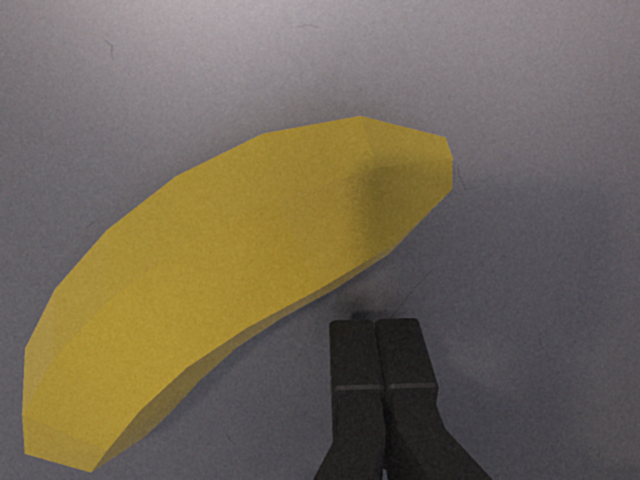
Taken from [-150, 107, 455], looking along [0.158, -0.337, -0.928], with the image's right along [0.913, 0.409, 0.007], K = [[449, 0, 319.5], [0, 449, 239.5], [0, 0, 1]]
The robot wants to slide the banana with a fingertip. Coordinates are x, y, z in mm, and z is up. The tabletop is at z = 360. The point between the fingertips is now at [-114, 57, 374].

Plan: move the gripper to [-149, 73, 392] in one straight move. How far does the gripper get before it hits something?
About 10 mm
